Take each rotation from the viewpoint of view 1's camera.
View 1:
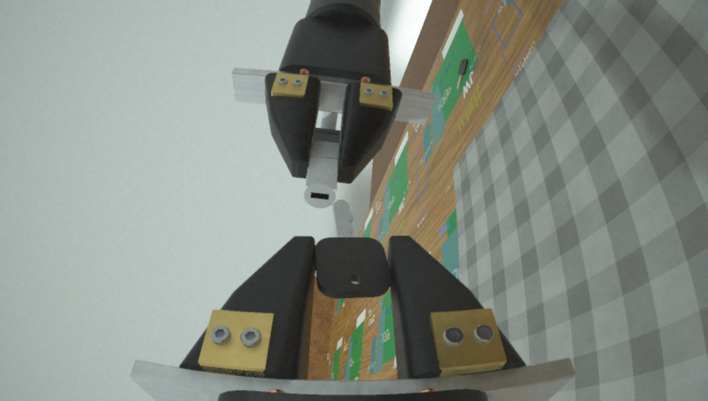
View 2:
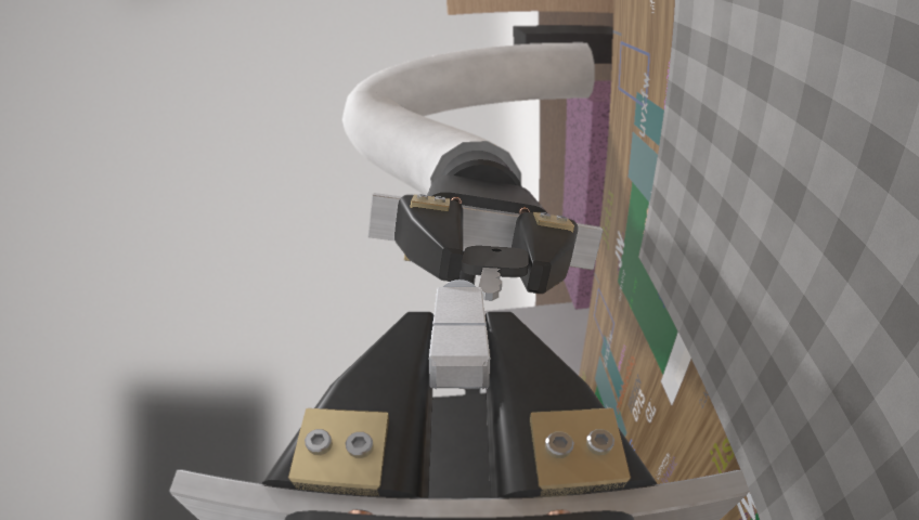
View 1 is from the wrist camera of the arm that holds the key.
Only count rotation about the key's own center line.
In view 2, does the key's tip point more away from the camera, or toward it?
toward
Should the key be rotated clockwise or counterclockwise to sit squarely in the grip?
counterclockwise
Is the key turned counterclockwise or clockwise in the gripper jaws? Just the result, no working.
clockwise
